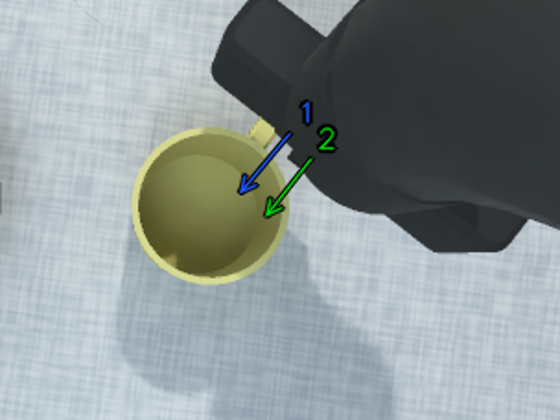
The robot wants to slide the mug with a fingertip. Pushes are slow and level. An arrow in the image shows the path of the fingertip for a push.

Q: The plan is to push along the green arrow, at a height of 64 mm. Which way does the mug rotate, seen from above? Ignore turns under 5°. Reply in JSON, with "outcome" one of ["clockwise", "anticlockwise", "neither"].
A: {"outcome": "clockwise"}
